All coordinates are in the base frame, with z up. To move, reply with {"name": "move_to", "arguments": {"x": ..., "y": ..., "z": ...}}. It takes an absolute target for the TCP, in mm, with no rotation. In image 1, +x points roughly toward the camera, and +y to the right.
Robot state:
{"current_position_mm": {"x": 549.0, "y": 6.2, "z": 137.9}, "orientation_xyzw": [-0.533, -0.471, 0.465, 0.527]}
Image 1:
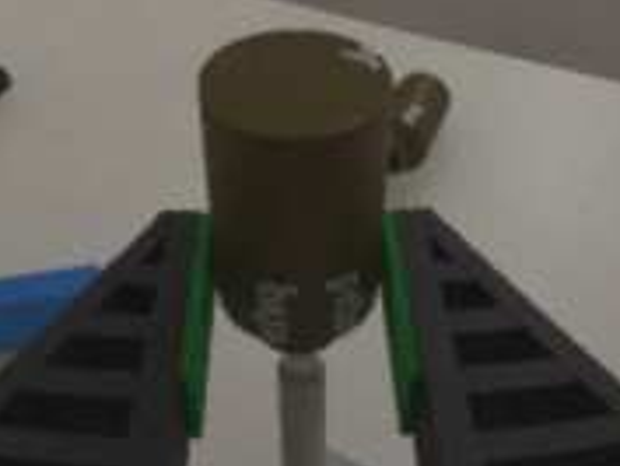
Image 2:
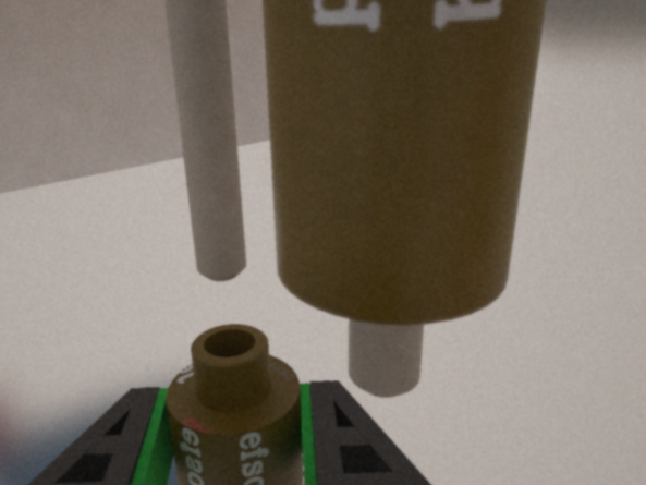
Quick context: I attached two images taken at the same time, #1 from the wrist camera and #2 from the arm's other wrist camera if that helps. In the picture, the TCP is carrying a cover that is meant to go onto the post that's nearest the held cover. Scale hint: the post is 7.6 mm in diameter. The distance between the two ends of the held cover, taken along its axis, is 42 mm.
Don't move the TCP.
{"name": "move_to", "arguments": {"x": 549.0, "y": 6.2, "z": 137.9}}
